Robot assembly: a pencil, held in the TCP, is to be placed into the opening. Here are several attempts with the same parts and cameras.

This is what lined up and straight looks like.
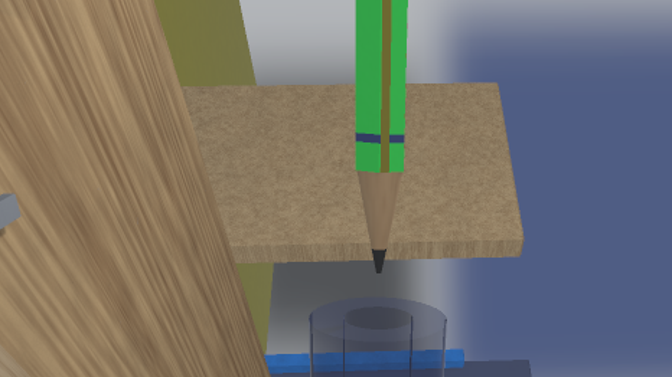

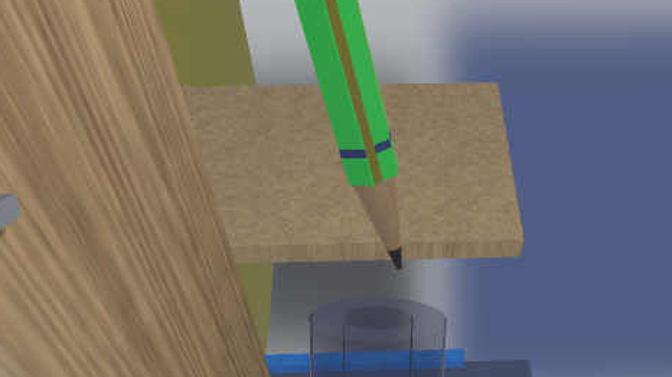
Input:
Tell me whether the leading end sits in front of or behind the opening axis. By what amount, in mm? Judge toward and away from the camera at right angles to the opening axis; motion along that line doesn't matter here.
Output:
1.4 mm in front

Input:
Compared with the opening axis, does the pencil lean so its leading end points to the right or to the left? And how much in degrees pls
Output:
14° right

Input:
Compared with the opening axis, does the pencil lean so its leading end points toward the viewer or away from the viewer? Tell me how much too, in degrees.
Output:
16° away

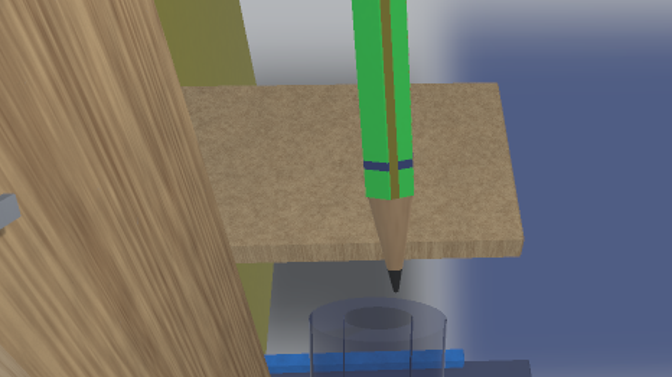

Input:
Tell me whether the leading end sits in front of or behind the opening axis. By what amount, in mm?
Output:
0.1 mm in front

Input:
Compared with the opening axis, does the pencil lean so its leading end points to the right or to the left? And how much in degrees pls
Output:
4° right

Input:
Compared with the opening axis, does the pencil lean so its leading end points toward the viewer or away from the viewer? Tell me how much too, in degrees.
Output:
6° away
